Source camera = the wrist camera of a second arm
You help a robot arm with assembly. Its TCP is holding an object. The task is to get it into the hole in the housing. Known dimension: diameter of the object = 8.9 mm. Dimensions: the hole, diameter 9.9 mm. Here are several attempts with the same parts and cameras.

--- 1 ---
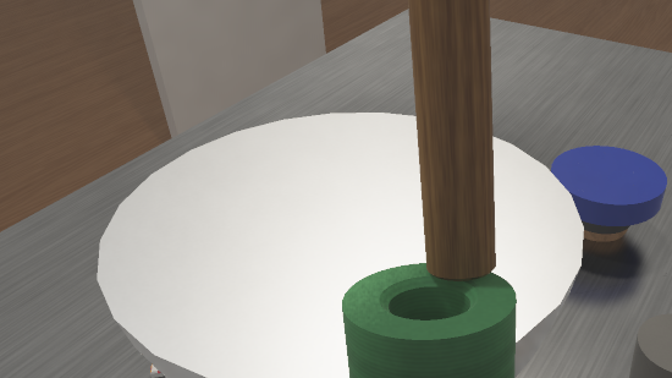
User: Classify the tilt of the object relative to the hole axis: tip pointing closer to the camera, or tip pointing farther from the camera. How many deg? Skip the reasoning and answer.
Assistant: closer, 3°
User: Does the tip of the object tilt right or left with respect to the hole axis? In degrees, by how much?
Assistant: right, 1°
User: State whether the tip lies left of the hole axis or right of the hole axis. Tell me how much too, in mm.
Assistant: right, 4.1 mm
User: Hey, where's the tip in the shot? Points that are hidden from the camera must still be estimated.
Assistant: (461, 269)
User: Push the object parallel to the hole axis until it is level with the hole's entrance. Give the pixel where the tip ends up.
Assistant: (461, 271)

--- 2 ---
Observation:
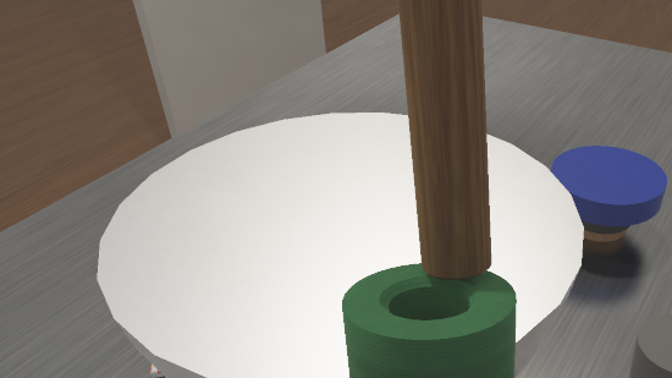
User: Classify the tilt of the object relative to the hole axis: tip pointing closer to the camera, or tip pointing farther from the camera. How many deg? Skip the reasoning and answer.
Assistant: closer, 1°
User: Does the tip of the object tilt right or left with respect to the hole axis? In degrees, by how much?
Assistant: right, 2°
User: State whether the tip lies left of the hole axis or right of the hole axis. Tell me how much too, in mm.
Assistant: right, 3.5 mm
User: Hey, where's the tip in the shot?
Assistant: (456, 267)
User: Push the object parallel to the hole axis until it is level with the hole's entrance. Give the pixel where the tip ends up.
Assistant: (457, 274)

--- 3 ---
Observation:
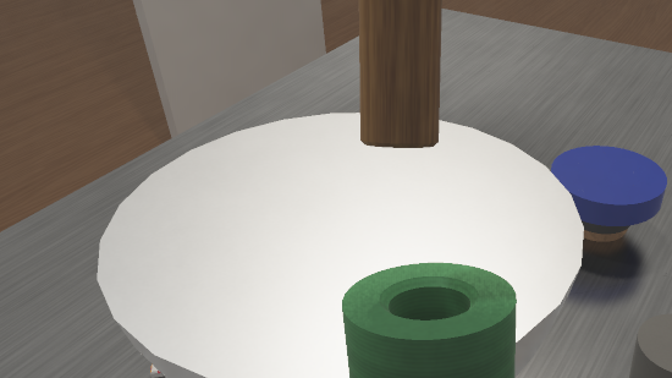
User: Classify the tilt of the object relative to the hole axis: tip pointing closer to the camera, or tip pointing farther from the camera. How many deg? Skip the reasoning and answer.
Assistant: closer, 9°
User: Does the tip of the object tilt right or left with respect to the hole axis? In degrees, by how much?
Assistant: left, 4°
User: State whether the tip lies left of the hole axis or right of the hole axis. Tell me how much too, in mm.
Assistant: left, 2.6 mm
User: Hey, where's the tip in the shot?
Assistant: (399, 145)
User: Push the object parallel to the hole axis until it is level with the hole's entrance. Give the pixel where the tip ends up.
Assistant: (407, 280)

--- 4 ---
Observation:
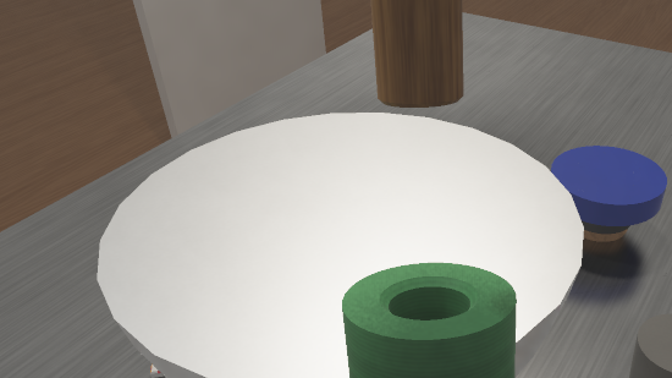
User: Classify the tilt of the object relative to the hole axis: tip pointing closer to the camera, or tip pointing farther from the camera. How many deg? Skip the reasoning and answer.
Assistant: 0°
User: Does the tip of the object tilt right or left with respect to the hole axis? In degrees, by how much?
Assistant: 0°
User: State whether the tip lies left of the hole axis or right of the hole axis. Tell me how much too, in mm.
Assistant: 0.0 mm
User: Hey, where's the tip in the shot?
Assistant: (420, 100)
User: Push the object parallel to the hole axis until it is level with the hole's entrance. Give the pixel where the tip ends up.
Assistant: (429, 296)

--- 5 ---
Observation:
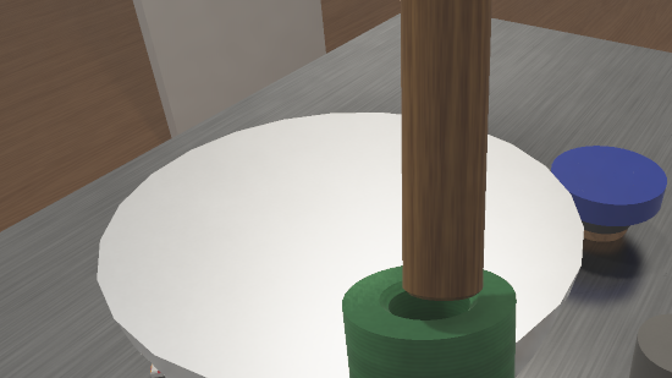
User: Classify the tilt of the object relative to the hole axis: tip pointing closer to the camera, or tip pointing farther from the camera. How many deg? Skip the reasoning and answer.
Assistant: closer, 9°
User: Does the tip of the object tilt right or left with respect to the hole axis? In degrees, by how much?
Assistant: left, 3°
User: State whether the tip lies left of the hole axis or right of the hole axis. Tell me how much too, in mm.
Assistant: right, 1.6 mm
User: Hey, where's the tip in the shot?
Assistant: (442, 290)
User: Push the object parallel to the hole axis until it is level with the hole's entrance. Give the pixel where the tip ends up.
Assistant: (443, 314)

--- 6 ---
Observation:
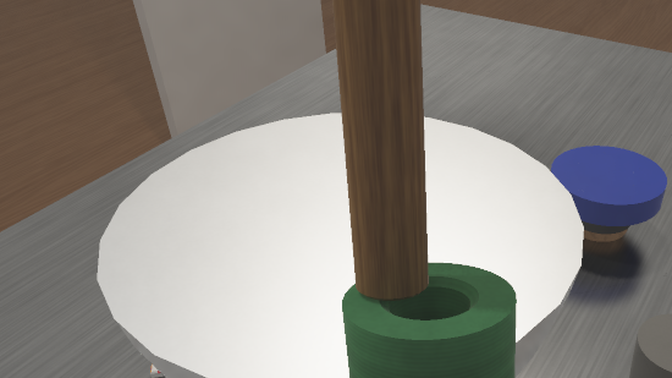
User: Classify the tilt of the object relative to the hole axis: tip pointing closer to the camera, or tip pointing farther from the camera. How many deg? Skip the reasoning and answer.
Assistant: closer, 1°
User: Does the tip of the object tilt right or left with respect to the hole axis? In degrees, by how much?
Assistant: left, 1°
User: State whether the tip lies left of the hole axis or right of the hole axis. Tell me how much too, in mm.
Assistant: left, 4.4 mm
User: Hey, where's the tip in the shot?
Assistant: (392, 286)
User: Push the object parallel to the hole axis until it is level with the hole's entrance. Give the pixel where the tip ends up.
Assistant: (392, 288)

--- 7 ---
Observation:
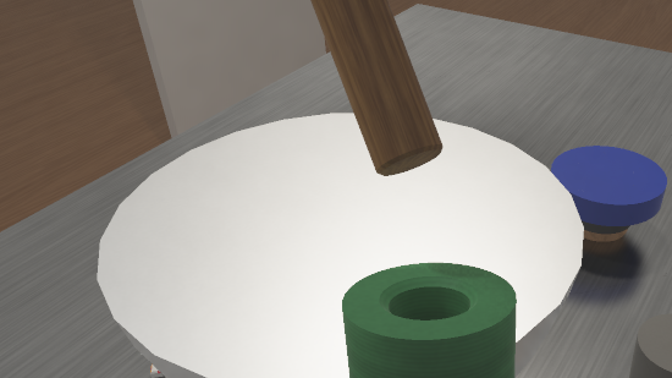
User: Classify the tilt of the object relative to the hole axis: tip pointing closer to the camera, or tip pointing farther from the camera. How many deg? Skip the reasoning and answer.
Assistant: closer, 26°
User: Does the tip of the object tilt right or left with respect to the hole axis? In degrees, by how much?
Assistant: right, 18°
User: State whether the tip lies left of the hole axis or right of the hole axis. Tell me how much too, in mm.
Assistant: left, 1.4 mm
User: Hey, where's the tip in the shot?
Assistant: (411, 163)
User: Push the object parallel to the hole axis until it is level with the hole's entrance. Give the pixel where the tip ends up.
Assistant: (416, 262)

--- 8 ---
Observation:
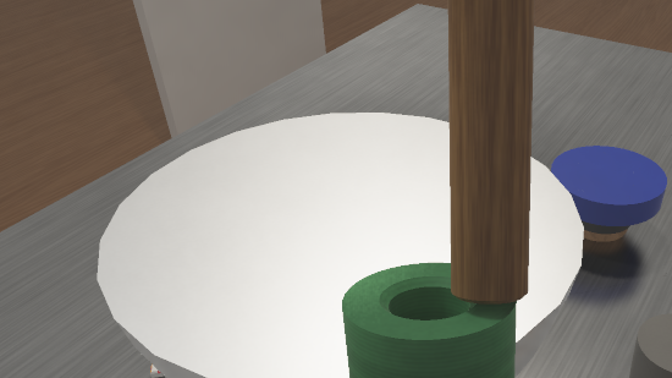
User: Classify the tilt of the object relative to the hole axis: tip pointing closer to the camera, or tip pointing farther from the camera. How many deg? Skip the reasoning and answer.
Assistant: closer, 11°
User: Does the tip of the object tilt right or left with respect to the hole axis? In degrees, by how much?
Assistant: left, 1°
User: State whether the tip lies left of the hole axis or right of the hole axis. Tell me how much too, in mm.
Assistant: right, 7.1 mm
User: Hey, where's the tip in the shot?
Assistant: (489, 294)
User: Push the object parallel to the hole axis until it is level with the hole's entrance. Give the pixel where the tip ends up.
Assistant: (489, 302)
